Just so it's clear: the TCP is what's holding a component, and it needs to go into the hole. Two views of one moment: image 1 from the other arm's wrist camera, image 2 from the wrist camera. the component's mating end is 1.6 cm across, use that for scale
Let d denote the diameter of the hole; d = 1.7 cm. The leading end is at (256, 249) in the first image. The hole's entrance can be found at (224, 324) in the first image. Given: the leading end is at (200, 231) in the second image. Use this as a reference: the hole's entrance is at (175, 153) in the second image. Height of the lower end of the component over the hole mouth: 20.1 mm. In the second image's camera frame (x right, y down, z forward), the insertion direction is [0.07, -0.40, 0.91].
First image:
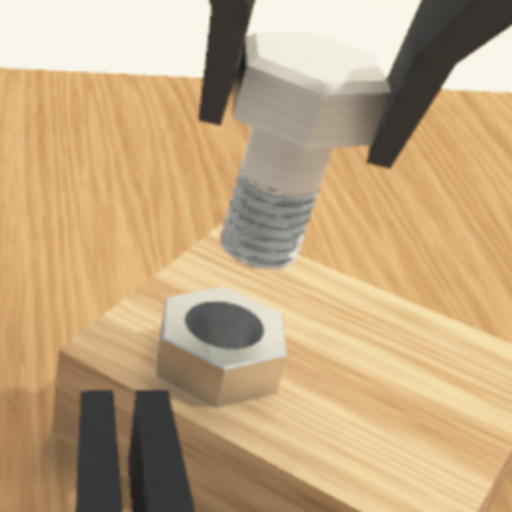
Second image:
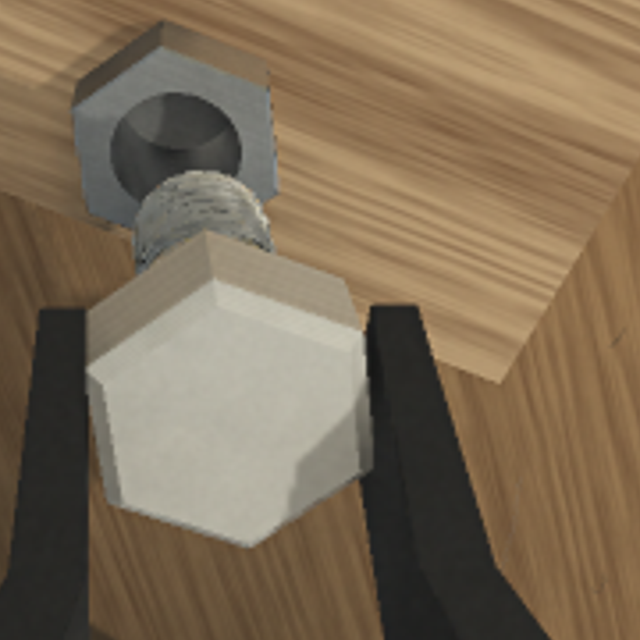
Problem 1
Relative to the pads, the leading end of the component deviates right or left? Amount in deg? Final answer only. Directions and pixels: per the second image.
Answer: 0 degrees
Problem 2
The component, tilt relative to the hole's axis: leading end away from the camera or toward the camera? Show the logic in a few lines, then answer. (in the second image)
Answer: If it were straight, the component would be seen about 27° from end-on
It's seen about 26° from end-on
Its tail end leans 27 - 26 = 1° toward the camera, so its leading end points away from the camera
Final answer: away
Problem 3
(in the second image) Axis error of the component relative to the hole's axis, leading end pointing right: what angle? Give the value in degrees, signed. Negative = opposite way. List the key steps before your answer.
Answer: Leading end at (200, 231)
30 mm back along its center line: (222, 364)
If it were straight, that would be at (197, 372)
The difference has a component of 24.9 px right
At about 10.36 px/mm, that's 24.9 / 10.36 = 2.4 mm
Its tail end leans asin(2.4 / 30) = 5° that way, so its leading end points left
Final answer: -5
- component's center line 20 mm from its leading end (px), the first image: (284, 161)
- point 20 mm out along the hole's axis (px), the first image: (240, 245)
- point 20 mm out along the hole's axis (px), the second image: (171, 224)
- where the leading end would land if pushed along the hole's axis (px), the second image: (201, 159)
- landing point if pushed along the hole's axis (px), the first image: (239, 329)
